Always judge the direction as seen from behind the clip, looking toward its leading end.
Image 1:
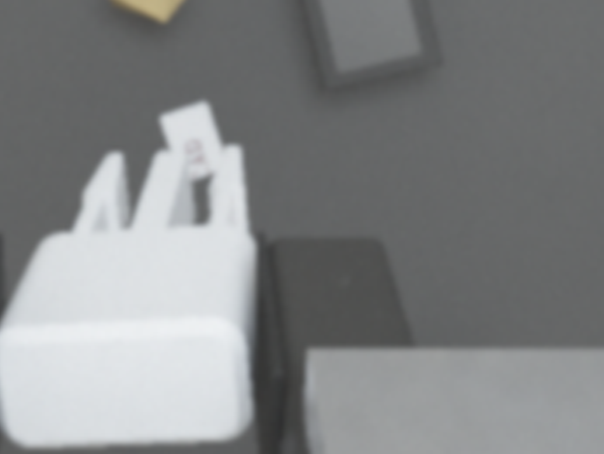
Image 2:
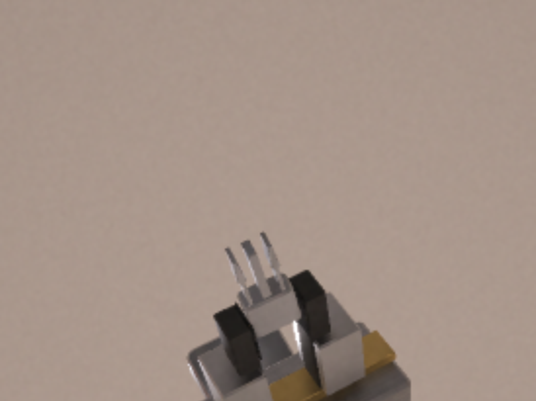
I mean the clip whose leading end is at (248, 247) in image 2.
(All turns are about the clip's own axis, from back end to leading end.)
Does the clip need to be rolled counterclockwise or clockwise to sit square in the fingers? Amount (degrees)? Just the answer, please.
Clockwise, 6°
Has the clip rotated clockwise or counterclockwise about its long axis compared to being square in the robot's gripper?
Counterclockwise
